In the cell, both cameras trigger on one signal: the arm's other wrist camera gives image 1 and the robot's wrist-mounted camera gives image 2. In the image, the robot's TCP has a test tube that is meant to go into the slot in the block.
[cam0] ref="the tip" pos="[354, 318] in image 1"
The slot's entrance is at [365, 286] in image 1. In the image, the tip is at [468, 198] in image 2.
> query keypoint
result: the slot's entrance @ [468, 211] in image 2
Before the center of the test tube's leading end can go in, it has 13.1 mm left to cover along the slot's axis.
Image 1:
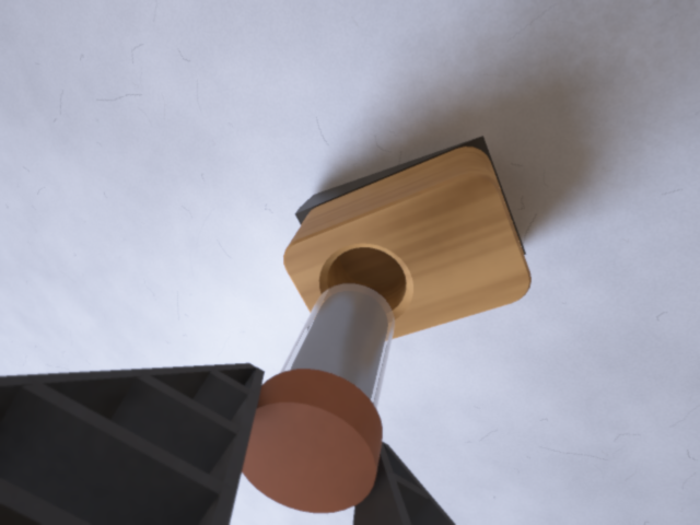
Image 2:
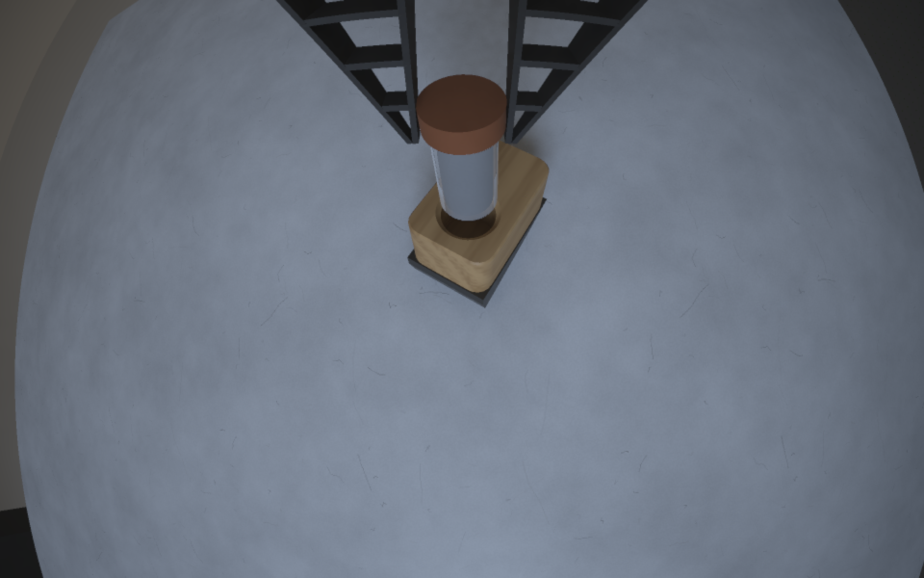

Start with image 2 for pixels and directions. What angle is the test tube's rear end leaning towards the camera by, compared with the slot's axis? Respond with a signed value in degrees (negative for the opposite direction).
0

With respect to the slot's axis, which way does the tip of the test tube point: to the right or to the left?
right

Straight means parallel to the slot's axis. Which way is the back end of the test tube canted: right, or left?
It's canted left.

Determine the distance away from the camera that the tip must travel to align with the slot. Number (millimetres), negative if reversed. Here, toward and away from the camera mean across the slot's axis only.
2.6
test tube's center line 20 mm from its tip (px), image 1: [337, 364]
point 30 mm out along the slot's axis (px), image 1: [348, 350]
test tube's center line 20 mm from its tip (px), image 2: [466, 163]
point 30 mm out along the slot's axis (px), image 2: [468, 164]
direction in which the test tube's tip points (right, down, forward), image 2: [0.06, 0.39, 0.92]
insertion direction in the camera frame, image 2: [0.01, 0.39, 0.92]
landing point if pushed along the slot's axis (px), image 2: [468, 217]
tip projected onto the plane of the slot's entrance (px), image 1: [360, 293]

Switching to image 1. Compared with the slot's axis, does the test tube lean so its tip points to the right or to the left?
right

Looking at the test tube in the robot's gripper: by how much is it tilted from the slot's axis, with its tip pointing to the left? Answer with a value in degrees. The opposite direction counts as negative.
-2
